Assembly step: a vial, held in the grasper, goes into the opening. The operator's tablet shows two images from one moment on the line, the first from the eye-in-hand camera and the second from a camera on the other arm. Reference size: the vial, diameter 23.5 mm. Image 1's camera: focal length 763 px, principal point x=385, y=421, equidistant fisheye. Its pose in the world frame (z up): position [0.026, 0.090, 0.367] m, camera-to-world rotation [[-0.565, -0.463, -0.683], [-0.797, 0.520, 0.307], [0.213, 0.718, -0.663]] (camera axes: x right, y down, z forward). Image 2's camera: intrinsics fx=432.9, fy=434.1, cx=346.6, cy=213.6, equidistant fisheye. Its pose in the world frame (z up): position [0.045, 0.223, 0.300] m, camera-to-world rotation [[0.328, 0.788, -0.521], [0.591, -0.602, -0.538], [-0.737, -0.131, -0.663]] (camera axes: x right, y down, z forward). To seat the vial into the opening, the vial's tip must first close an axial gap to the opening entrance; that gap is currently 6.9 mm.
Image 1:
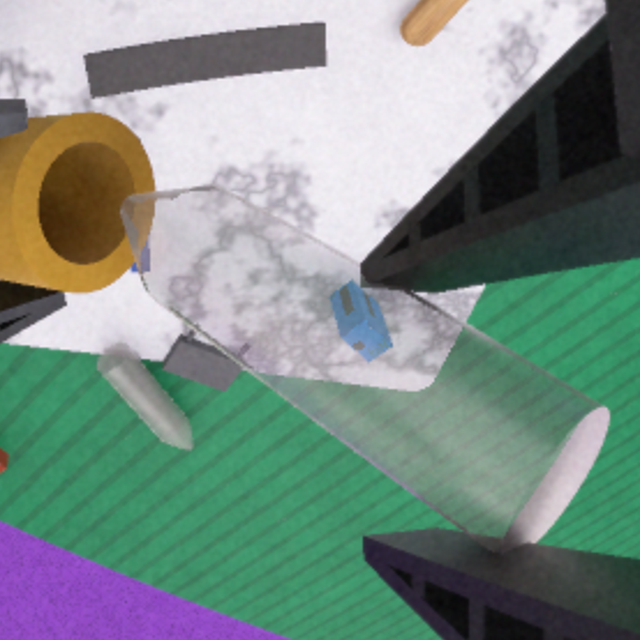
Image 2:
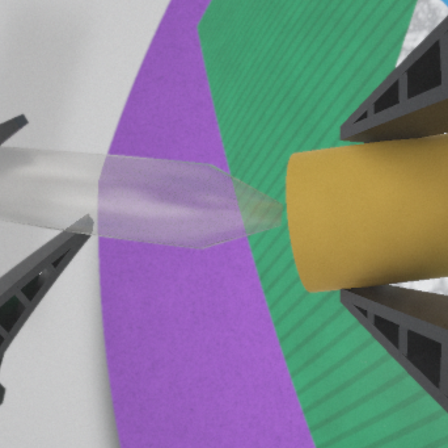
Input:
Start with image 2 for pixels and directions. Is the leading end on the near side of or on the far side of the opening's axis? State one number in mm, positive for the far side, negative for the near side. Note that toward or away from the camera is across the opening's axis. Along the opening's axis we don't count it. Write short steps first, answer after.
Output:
Image 2: leading end at x=281, y=214, opening at x=304, y=222
Image 1: leading end at x=133, y=208, opening at x=88, y=203
Let g be the gap along the axis, d the offset away from image 2's camera, and s the offset downward in image 2
s ≈ -2.8 mm
In image 2 it looks 5.8 mm out along the axis: 0.98 g - 0.19 d = 5.8
In image 1 it looks 8.8 mm out along the axis: 0.61 g + 0.72 d - 0.32 s = 8.8
Solving: g = 6.9 mm, d = 5.1 mm
So: 5.1
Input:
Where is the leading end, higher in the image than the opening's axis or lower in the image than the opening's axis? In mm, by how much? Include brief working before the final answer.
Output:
Leading end at x=281, y=214, opening at x=304, y=222
Gap along the axis ≈ 6.9 mm
Pushed straight in, it lands at x=306, y=211
Its miss has a component of 10.5 px toward the top of the picture
Scale that way ≈ 3.8 px/mm
Offset = 10.5 / 3.8 = 2.8 mm
So: Higher, 2.8 mm
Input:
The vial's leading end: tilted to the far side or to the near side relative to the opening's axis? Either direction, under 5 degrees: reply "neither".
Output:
Far side
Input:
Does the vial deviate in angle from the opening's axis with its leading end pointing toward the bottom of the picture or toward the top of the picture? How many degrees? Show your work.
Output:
Leading end at x=281, y=214
50 mm back along its center line: x=111, y=196
If it were straight, that would be at x=128, y=234
The difference has a component of 38.2 px toward the top of the picture
At about 3.37 px/mm, that's 38.2 / 3.37 = 11.3 mm
Its rear end leans asin(11.3 / 50) = 13° that way, so its leading end points toward the bottom of the picture
So: Down, 13 degrees
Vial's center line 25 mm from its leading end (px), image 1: x=208, y=256
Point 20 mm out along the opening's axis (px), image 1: x=156, y=207
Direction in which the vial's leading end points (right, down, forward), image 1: [-0.73, -0.51, 0.45]
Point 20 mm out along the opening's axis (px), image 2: x=232, y=231
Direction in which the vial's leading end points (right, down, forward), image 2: [0.99, 0.11, 0.12]
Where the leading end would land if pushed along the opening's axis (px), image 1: x=111, y=206
